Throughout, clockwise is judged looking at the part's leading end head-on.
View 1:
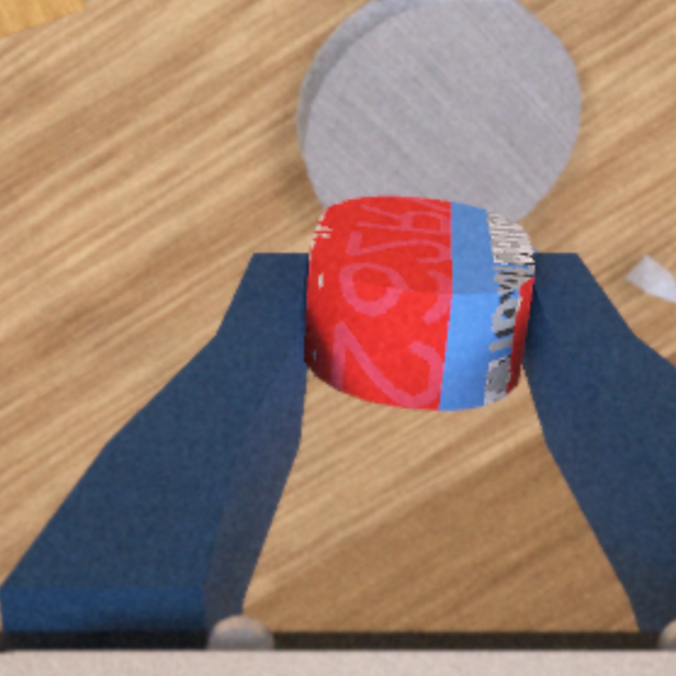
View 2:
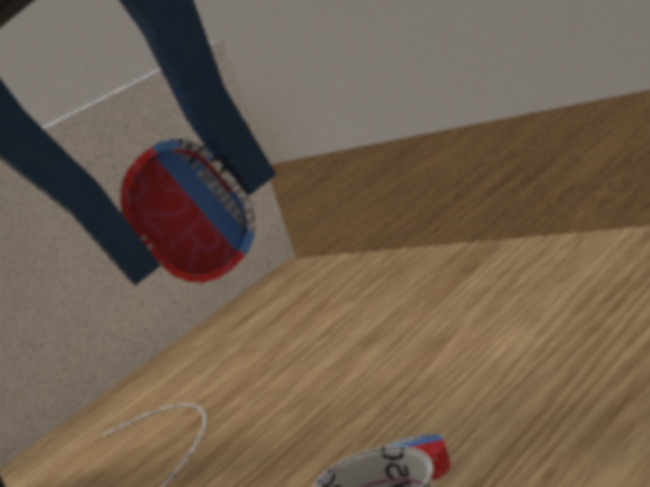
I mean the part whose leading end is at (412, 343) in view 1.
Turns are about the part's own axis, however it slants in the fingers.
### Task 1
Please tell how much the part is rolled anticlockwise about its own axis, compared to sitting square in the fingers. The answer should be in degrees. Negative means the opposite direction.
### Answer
+4
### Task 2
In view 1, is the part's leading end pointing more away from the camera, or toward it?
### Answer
Away
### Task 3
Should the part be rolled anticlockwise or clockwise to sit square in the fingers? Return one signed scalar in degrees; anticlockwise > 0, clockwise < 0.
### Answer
-4
